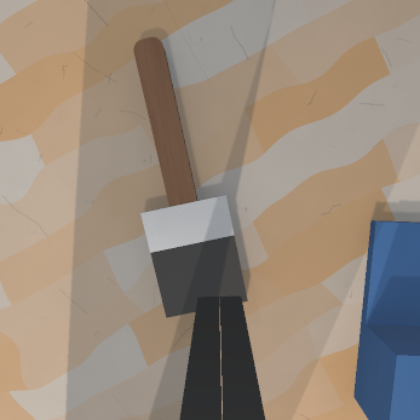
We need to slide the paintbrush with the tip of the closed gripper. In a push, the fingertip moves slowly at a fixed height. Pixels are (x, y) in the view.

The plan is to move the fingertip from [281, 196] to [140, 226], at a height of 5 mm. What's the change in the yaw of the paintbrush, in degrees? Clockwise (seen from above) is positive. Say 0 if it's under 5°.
33
